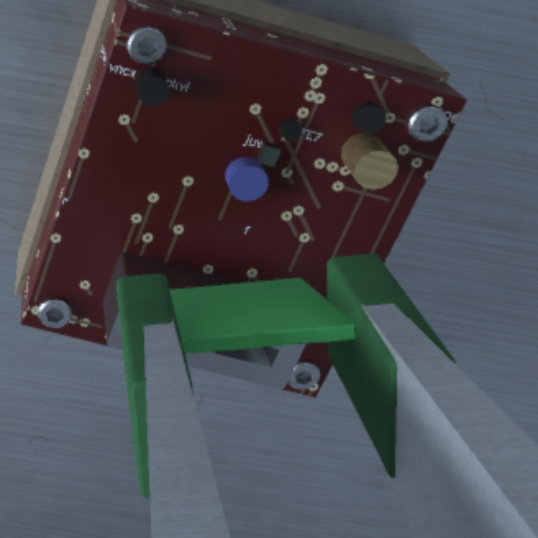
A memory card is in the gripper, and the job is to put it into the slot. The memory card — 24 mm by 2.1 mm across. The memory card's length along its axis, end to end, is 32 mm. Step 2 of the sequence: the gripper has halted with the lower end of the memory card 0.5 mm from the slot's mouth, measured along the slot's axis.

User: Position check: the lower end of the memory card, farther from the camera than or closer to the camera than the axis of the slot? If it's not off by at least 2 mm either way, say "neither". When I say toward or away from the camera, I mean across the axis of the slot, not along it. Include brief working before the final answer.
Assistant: Leading end at (230, 289), slot at (207, 341)
Gap along the axis ≈ 0.5 mm
Pushed straight in, it lands at (230, 288)
Its miss has a component of 45.7 px closer to the camera
Scale that way ≈ 4.77 px/mm
Offset = 45.7 / 4.77 = 9.6 mm
So: Closer

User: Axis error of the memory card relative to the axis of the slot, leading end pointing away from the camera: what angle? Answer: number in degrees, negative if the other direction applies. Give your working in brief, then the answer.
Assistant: If it were straight, the memory card would be seen about 34° from end-on
It's seen about 15° from end-on
Its rear end leans 34 - 15 = 19° closer to the camera, so its leading end points farther from the camera
So: 19

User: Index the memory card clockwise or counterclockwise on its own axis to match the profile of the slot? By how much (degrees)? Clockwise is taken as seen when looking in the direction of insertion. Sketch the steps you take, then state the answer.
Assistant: Across its leading end, its midline runs from (161, 296) to (300, 283)
Matched to the slot, that would run from (163, 269) to (297, 310)
So it's rolled about 23° counterclockwise
So: 23° clockwise

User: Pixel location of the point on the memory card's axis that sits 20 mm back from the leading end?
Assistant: (251, 318)

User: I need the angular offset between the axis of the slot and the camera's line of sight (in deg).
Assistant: 36

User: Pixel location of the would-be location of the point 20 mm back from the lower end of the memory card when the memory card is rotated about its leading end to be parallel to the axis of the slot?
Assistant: (253, 360)
